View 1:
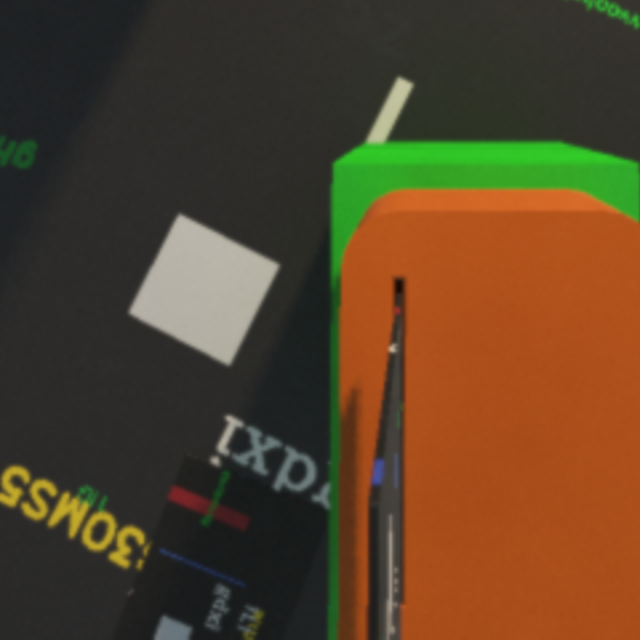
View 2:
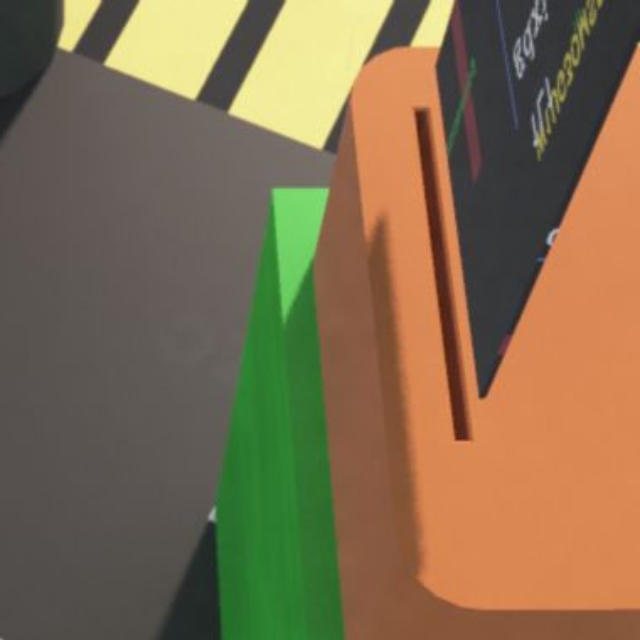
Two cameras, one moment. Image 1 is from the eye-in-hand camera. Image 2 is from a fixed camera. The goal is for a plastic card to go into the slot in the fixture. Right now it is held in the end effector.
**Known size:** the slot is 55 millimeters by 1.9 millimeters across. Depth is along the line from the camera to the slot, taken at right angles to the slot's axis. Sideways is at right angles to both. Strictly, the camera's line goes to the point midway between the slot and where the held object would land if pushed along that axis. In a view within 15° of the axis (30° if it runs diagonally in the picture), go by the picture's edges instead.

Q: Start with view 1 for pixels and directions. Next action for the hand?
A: It's lined up and straight, so push it straight in.
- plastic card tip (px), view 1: (399, 461)
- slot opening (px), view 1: (397, 439)
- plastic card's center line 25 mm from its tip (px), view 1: (394, 527)
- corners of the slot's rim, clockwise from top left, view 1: (392, 281), (403, 281), (402, 602), (391, 602)
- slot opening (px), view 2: (440, 266)
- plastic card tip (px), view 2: (458, 224)
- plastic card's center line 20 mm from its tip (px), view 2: (489, 134)
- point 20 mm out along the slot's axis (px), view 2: (469, 182)
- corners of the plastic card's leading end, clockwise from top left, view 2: (435, 74), (441, 74), (484, 390), (477, 390)
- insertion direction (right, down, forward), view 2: [-0.03, 0.48, 0.88]
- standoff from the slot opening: 10.4 mm
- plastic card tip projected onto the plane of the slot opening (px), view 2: (444, 266)
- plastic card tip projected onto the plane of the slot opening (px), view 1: (400, 439)
